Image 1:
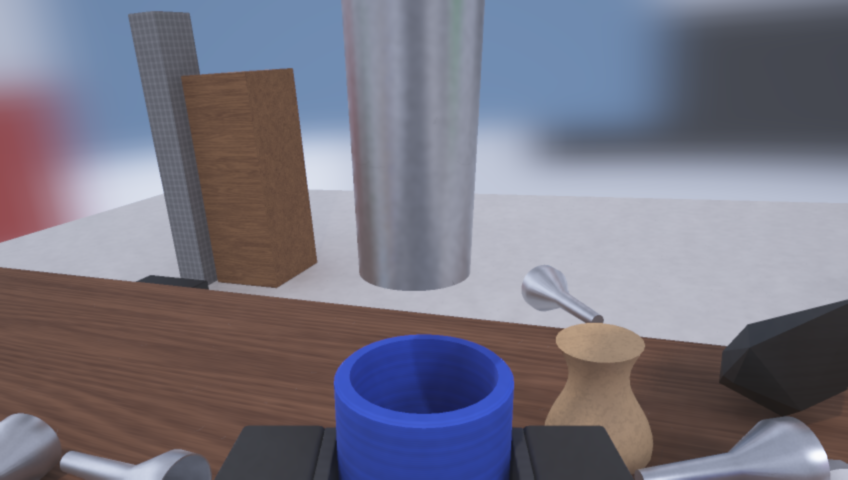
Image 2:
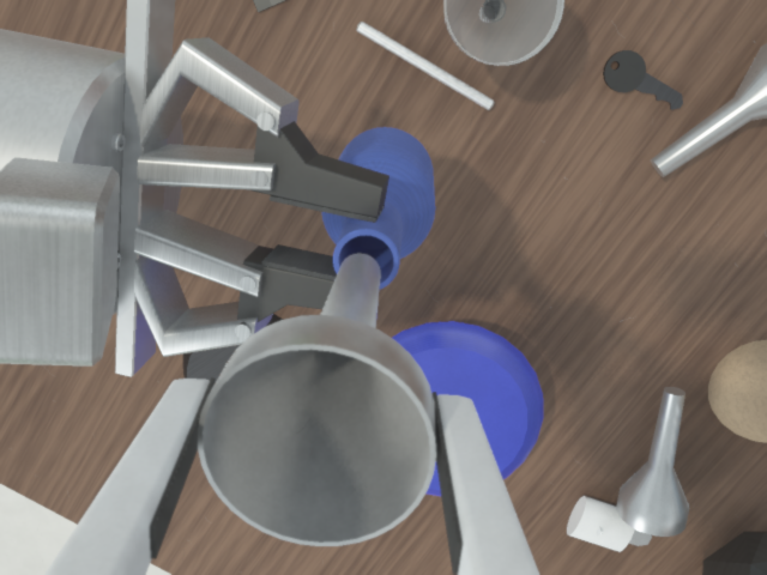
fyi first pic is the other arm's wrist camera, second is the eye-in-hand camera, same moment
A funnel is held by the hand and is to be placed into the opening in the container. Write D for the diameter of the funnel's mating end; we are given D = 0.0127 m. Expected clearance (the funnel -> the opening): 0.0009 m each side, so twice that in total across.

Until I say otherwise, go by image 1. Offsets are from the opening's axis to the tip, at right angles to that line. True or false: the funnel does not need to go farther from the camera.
False
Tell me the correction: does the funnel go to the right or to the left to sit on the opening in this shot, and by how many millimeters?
To the right, 1 millimeter
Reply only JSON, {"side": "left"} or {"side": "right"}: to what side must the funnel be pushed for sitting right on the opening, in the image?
{"side": "right"}
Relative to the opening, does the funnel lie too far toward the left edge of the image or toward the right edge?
It lies too far toward the left edge.
